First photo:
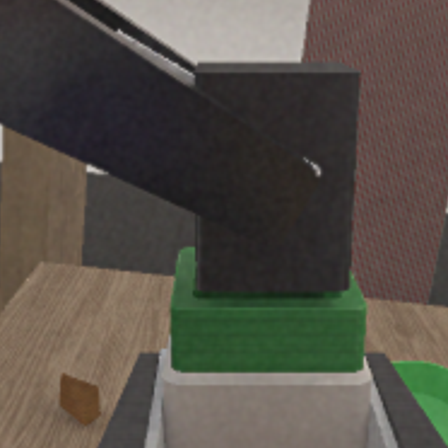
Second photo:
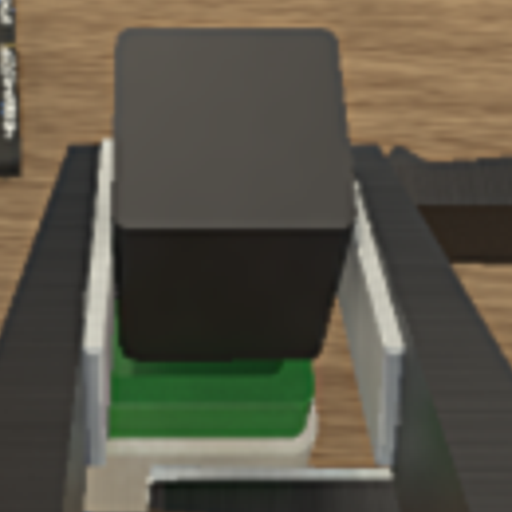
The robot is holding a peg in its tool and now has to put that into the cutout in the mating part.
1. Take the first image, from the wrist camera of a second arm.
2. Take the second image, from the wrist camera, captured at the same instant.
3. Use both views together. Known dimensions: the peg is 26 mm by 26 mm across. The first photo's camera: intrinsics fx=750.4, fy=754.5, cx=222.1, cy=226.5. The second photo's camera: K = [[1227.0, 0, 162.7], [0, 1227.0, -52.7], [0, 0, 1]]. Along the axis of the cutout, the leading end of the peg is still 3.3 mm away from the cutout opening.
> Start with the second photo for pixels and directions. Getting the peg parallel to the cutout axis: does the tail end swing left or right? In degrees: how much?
0°
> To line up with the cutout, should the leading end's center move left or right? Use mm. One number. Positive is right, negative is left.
-4.9
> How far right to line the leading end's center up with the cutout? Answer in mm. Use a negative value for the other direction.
-4.9
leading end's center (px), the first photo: x=269, y=265
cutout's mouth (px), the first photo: x=264, y=273
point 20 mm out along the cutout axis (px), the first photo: x=265, y=170
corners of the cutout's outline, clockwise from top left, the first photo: x=197, y=252, x=324, y=252, x=343, y=299, x=192, y=299
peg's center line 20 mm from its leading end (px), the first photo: x=271, y=157
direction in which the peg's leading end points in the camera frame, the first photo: [0.00, 0.96, 0.28]
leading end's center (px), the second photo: x=218, y=265
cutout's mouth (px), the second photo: x=181, y=280
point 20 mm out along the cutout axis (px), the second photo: x=183, y=208
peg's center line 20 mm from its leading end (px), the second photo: x=224, y=191
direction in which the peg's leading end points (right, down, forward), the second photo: [0.00, 0.65, 0.76]
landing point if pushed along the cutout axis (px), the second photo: x=217, y=276
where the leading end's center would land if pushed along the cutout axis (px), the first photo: x=268, y=282
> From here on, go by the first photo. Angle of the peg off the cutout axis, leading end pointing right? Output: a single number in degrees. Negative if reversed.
0
